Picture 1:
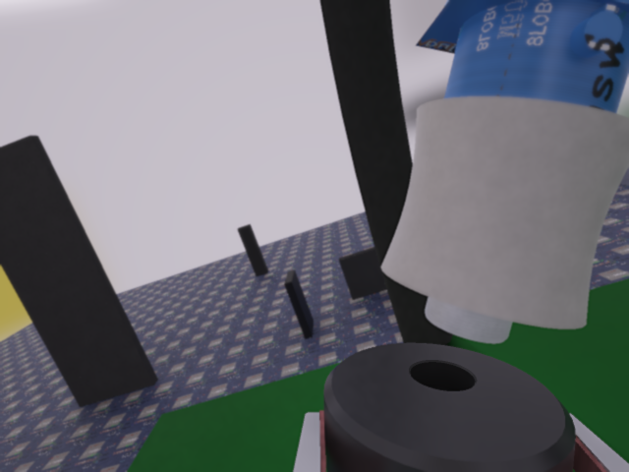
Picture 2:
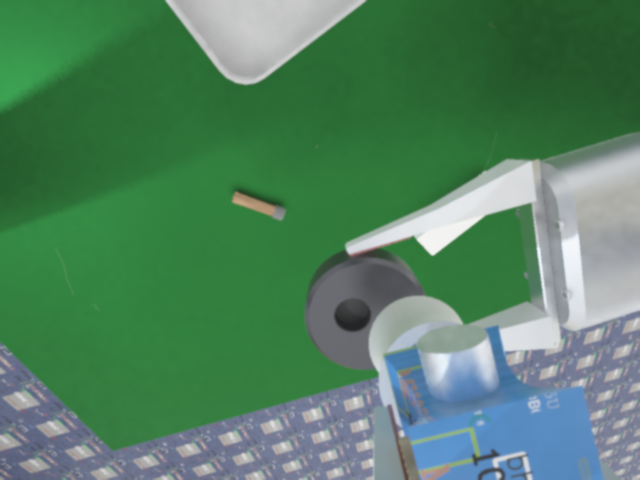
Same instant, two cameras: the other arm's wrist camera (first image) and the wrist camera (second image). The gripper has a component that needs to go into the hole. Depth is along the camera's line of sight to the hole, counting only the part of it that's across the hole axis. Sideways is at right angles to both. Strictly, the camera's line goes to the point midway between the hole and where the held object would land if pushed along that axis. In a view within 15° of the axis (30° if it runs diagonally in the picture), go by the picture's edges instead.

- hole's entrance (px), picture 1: [441, 374]
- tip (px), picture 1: [464, 325]
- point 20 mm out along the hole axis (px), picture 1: [445, 298]
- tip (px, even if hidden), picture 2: [413, 336]
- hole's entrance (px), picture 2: [352, 315]
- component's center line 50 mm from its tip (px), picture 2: [453, 402]
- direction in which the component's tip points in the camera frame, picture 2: [0.03, -0.09, 1.00]
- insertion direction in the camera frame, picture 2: [0.01, -0.28, 0.96]
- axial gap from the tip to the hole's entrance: 21 mm
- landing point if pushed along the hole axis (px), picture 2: [402, 311]
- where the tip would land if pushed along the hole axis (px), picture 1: [458, 426]
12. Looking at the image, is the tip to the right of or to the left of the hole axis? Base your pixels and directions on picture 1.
right
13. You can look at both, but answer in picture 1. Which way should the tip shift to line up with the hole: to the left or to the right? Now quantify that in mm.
left, 4 mm
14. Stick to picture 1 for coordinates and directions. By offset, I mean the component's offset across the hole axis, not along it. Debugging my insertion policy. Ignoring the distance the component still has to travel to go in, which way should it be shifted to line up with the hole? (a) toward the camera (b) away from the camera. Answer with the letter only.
b
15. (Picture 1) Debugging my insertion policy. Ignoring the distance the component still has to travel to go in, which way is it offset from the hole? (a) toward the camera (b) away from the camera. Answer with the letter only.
a
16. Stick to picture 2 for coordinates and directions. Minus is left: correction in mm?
-22 mm
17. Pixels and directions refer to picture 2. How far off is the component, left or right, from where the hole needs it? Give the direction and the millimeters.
22 mm right
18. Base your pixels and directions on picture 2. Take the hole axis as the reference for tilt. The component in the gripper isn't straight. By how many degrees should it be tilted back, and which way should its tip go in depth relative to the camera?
11°, tip toward the camera
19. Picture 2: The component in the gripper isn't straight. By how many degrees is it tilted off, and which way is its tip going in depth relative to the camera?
11°, tip away from the camera
